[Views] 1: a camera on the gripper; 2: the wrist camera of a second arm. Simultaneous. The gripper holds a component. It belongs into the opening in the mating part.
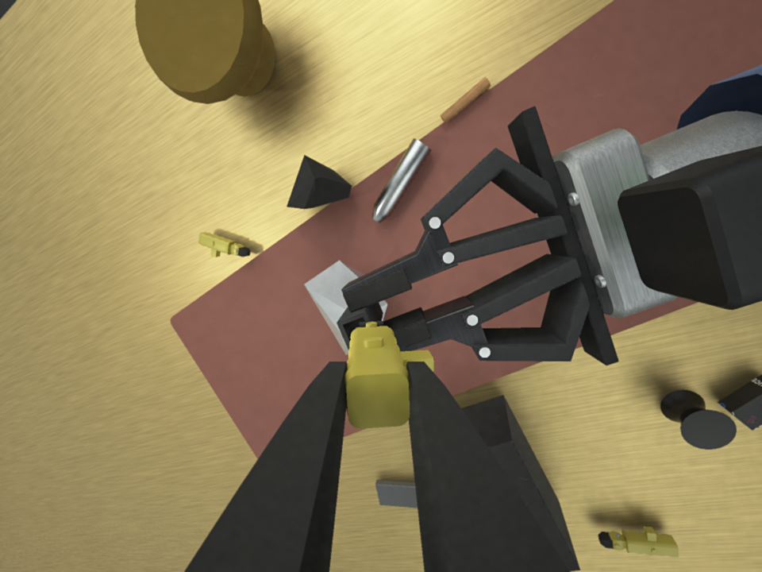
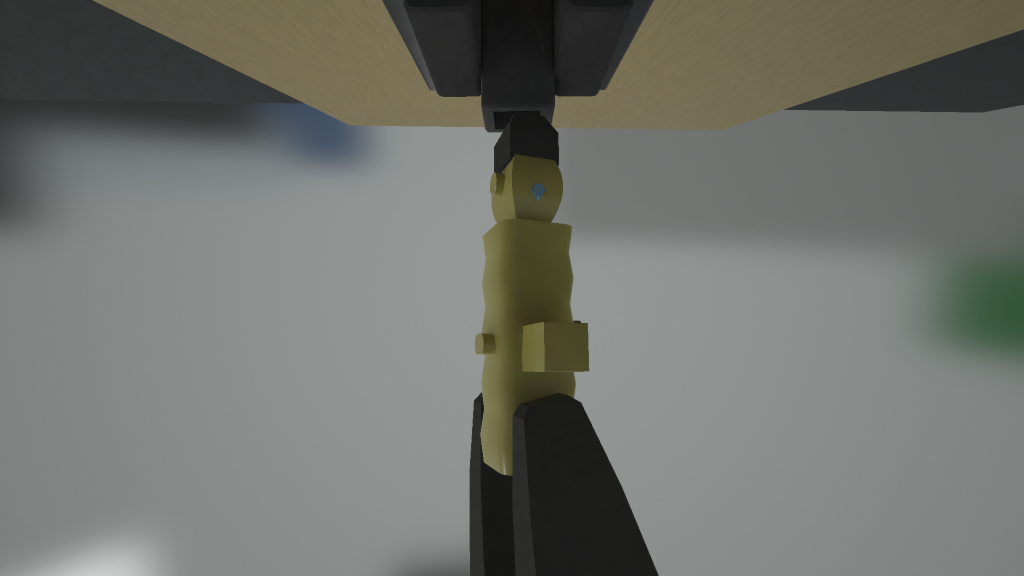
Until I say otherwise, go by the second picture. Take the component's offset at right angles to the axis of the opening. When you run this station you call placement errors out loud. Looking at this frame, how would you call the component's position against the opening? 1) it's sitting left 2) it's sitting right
2

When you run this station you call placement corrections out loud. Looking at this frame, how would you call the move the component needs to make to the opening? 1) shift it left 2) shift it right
1

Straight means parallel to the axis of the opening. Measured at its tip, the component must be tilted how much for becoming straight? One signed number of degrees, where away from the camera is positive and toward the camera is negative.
-7°

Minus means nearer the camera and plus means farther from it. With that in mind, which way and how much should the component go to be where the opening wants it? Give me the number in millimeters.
+6.1 mm

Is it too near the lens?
Yes

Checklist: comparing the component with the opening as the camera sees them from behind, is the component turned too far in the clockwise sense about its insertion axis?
Yes

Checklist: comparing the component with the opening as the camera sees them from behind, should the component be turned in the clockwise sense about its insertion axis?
No

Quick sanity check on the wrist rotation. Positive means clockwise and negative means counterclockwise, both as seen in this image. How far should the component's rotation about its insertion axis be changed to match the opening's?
-20°
